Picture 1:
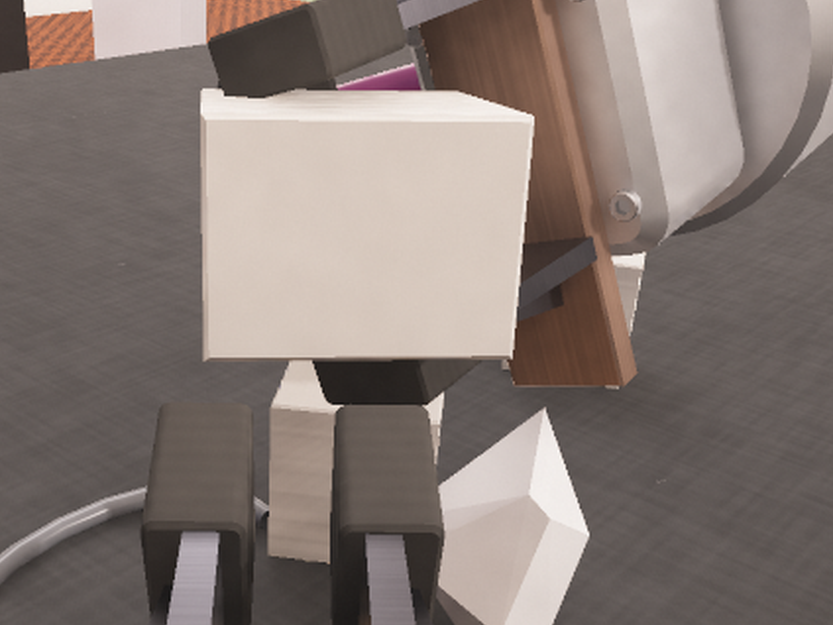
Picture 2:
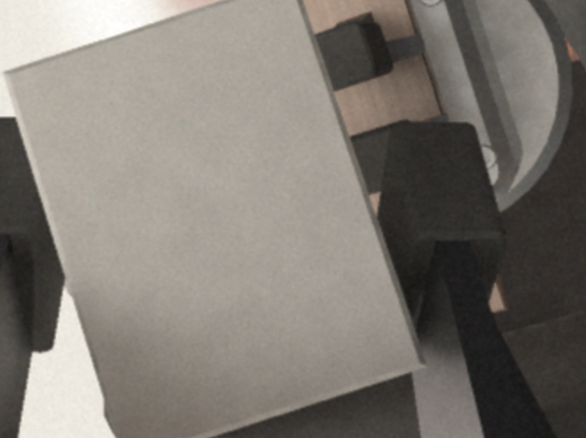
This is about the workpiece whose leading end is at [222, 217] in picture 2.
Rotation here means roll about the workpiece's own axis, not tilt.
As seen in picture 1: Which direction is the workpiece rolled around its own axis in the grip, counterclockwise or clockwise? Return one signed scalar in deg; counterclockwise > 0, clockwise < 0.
-19
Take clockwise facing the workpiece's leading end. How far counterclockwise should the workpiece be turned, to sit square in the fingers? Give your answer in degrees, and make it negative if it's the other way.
19
